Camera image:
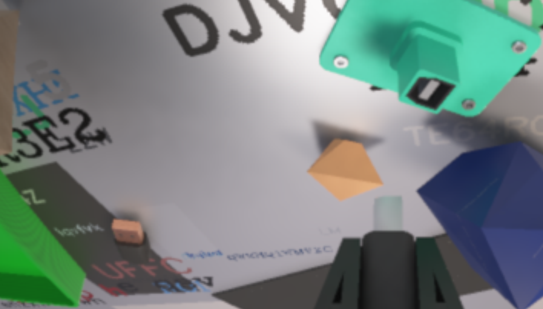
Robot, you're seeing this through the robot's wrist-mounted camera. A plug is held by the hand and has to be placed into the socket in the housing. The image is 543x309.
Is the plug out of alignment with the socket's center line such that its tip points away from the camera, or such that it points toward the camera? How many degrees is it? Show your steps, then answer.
Tip at (388, 203)
20 mm back along its center line: (388, 272)
If it were straight, that would be at (388, 272)
The difference has a component of 0.0 px away from the camera
At about 1.71 px/mm, that's 0.0 / 1.71 = 0.0 mm
Its rear end leans asin(0.0 / 20) = 0° that way
Final answer: 0°

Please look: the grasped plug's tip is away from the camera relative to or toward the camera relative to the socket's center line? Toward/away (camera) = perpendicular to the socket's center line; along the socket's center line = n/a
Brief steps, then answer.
Tip at (388, 203), socket at (429, 92)
Gap along the axis ≈ 14.4 mm
Pushed straight in, it lands at (387, 160)
Its miss has a component of 65.9 px away from the camera
Scale that way ≈ 2.5 px/mm
Offset = 65.9 / 2.5 = 26.4 mm
Final answer: Away

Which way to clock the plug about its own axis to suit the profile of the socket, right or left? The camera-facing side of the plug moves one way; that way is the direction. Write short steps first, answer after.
Across its tip, its midline runs from (374, 203) to (401, 203)
Matched to the socket, that would run from (375, 200) to (400, 206)
So it's rolled about 25° left
Final answer: Right
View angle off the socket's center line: 46°
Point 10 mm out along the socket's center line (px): (431, 123)
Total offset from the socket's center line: 28.7 mm
